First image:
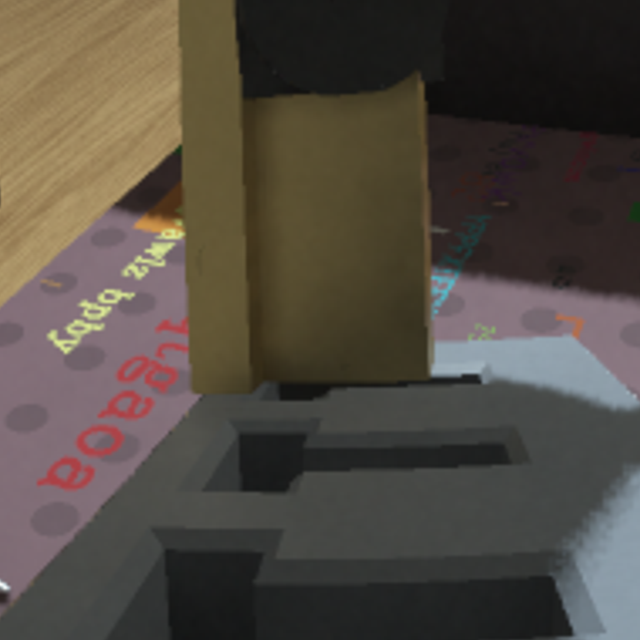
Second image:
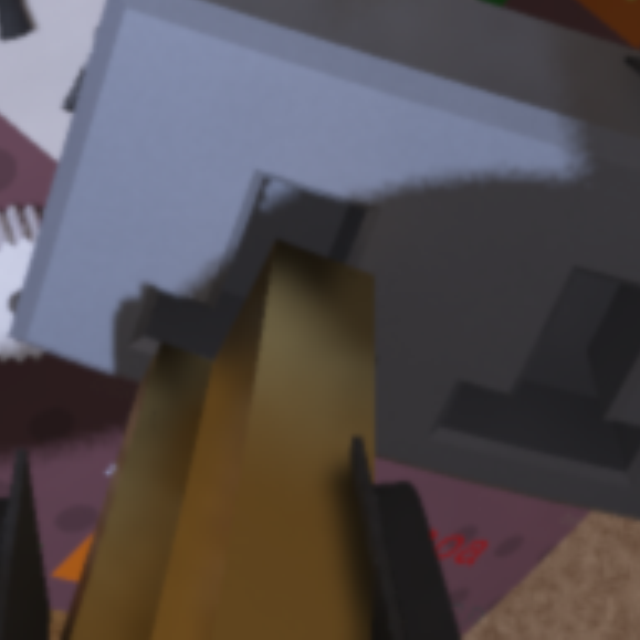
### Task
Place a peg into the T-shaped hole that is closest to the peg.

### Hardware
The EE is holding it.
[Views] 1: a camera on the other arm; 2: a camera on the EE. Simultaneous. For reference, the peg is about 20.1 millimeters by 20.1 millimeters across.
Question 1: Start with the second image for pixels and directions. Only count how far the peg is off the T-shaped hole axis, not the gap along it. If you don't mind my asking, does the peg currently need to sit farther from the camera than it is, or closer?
closer
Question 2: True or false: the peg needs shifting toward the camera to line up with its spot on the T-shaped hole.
True
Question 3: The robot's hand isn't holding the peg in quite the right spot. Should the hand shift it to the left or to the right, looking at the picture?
It should shift it to the left.
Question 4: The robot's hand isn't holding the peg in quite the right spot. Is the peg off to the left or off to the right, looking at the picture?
It's off to the right.
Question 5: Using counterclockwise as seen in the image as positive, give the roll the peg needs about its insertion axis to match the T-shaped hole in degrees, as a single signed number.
4.5
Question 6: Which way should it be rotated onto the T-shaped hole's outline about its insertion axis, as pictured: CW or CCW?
CCW
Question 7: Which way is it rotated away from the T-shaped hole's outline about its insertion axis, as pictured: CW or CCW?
CW
